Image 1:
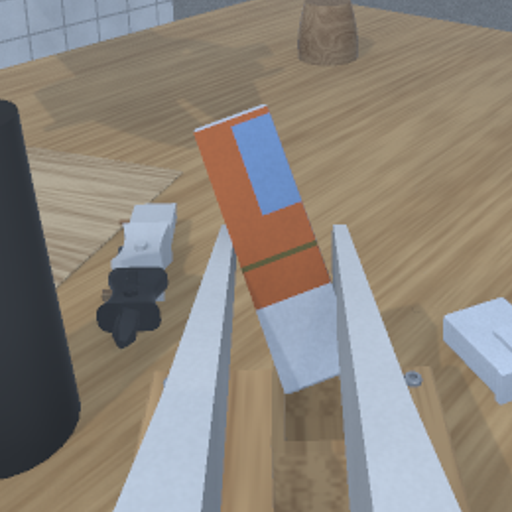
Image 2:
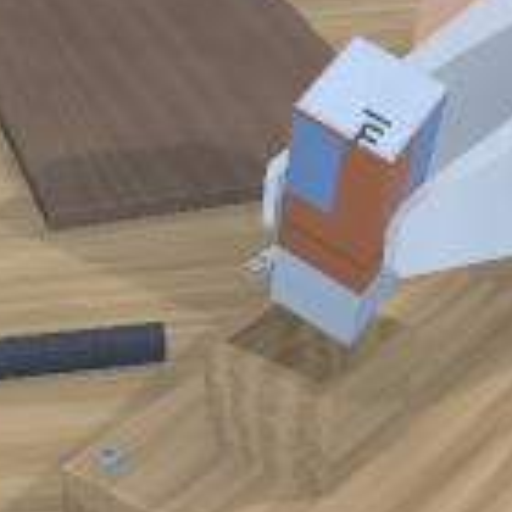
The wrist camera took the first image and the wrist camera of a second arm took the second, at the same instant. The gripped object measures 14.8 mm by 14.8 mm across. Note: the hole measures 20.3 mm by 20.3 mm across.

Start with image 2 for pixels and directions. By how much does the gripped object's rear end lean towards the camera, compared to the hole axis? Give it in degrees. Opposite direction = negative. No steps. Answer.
29
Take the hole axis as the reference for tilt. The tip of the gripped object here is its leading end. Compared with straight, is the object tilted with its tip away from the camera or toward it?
It's tilted with its tip away from the camera.
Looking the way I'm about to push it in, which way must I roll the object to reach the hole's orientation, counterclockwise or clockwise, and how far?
Clockwise, 4°.
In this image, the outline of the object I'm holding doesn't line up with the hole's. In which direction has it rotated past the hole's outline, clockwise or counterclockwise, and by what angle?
Counterclockwise, 4°.
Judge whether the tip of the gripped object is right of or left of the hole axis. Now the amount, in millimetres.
Right, 3.3 mm
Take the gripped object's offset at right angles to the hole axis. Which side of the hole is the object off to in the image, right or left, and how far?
Right, 3.3 mm
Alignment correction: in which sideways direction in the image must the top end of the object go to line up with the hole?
Left
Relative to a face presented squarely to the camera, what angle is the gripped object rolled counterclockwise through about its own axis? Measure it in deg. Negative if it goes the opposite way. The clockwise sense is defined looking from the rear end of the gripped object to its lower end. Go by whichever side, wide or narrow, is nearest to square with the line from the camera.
-23
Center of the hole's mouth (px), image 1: (335, 399)
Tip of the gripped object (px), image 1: (321, 368)
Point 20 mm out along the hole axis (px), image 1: (335, 313)
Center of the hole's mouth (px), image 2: (311, 335)
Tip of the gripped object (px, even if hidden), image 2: (334, 289)
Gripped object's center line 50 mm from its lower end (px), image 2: (371, 100)
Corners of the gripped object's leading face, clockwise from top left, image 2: (322, 237), (394, 281), (347, 344), (274, 298)
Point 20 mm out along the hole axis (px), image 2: (316, 226)
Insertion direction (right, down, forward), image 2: [-0.03, 0.89, 0.46]
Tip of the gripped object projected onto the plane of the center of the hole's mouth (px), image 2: (332, 337)
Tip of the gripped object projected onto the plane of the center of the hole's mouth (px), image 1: (322, 406)
